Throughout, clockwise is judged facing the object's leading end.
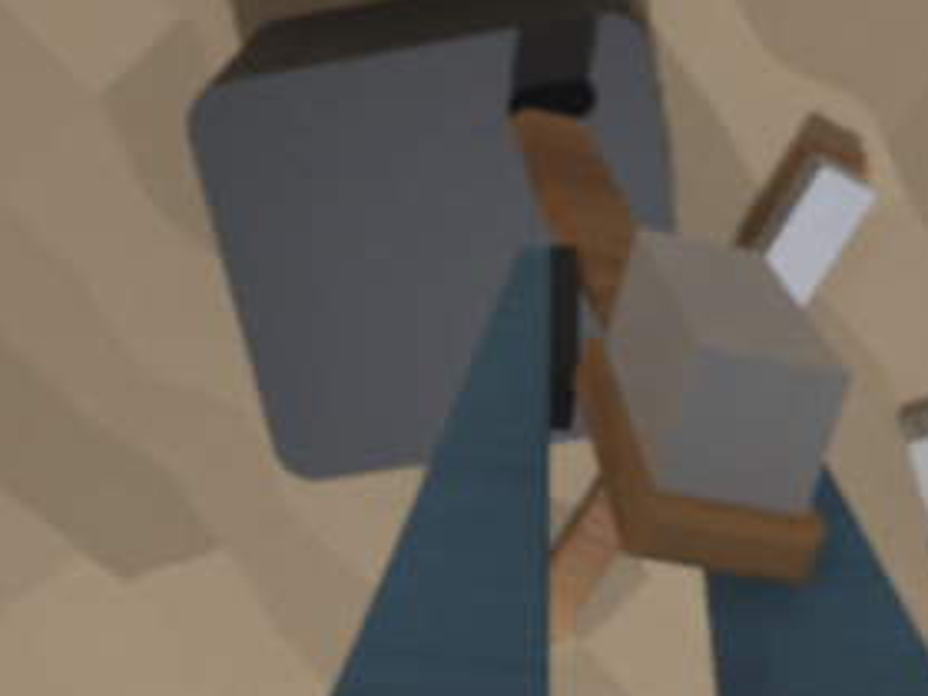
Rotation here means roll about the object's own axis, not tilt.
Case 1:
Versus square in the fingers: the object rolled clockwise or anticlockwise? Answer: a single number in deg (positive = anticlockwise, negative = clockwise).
7
